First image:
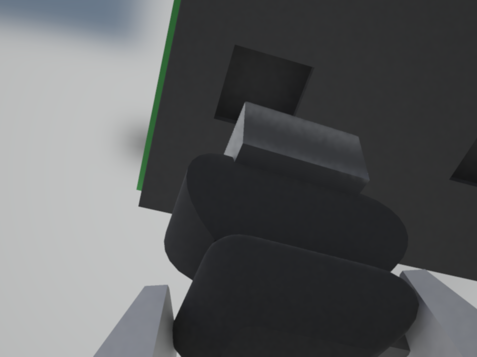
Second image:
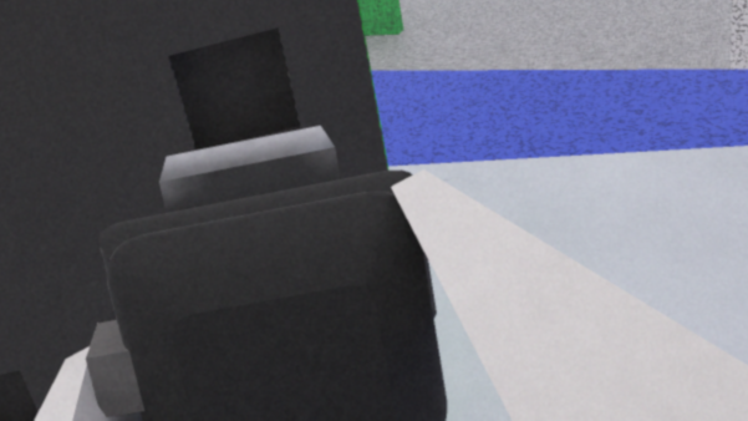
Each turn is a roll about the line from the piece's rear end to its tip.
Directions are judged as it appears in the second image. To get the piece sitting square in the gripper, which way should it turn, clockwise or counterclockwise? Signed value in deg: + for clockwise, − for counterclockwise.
-20

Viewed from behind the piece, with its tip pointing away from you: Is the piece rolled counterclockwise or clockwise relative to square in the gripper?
clockwise

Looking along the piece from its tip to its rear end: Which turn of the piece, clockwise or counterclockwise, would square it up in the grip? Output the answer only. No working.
clockwise

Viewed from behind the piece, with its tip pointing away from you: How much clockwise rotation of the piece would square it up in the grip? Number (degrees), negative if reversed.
-20
